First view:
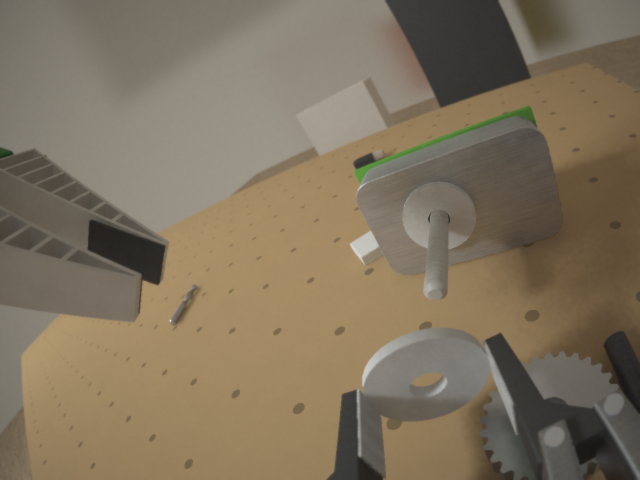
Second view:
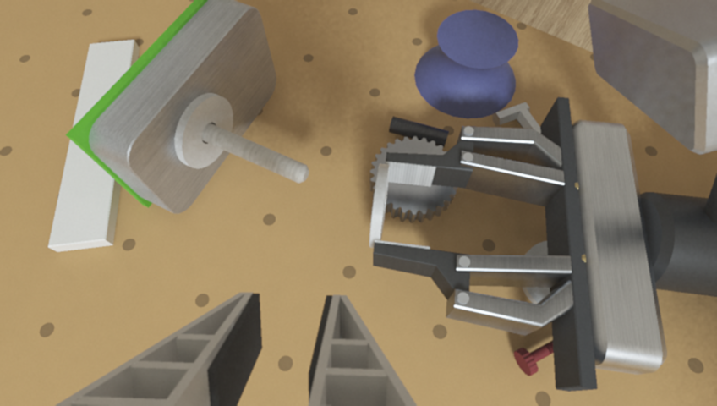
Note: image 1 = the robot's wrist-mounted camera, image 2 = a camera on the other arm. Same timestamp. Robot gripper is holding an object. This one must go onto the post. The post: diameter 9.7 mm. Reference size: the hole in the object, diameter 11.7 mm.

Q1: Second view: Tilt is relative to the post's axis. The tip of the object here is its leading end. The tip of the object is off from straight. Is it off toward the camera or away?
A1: toward
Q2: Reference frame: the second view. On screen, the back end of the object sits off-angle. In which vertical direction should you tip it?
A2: Down
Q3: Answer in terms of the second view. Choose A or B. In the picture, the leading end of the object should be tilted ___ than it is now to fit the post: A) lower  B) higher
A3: B
